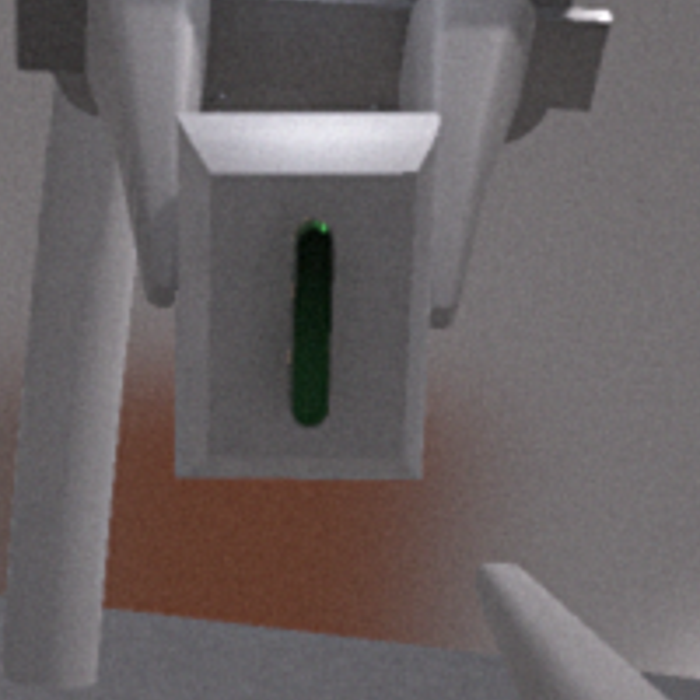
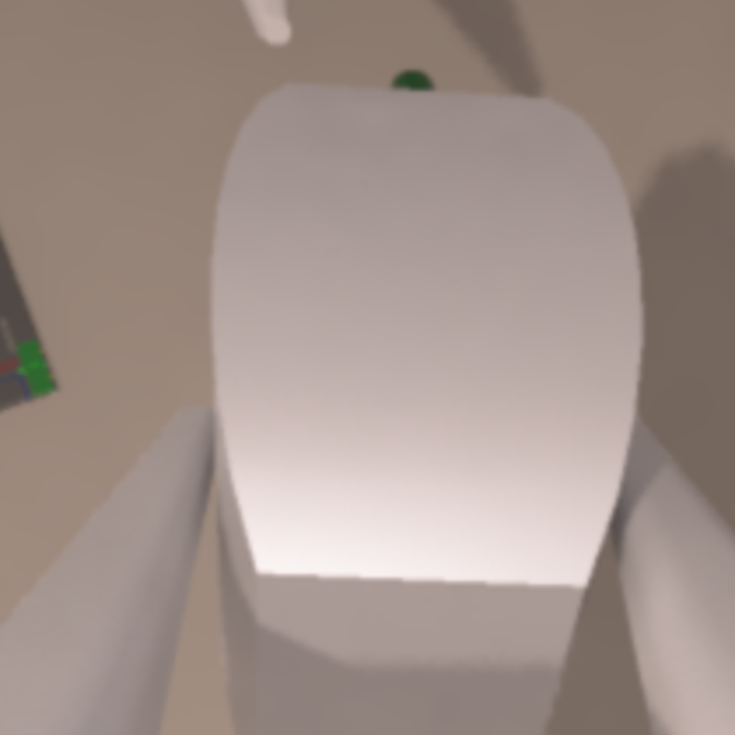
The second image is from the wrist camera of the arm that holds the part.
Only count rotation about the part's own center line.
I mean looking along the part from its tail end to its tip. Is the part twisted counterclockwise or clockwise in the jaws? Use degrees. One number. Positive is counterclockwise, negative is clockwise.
-4
